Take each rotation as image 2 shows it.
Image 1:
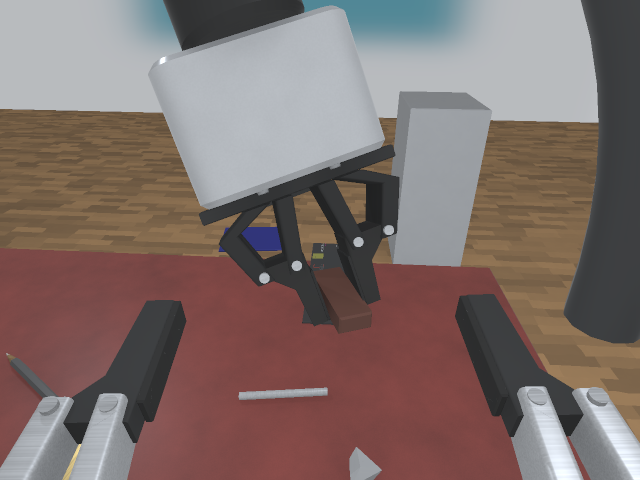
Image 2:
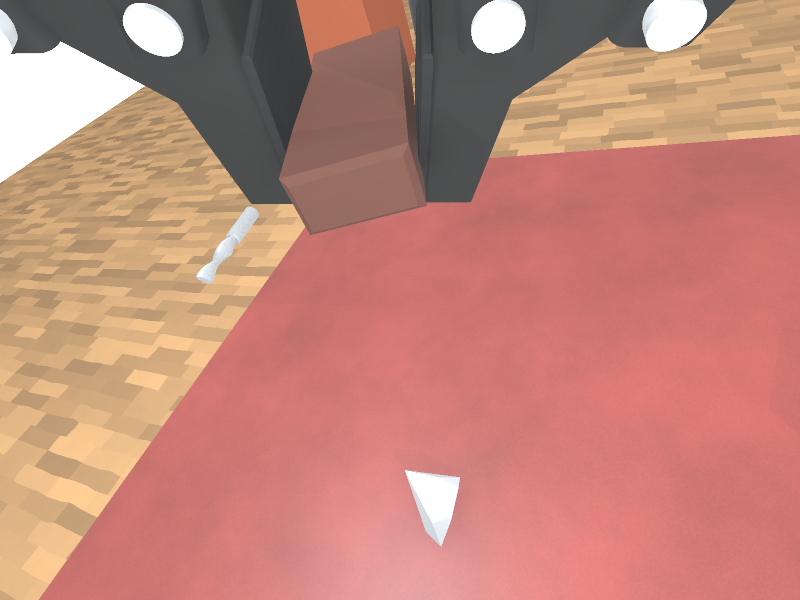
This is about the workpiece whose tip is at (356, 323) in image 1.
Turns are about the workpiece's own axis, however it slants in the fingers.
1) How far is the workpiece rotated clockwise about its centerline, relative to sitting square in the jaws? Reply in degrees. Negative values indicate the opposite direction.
-15
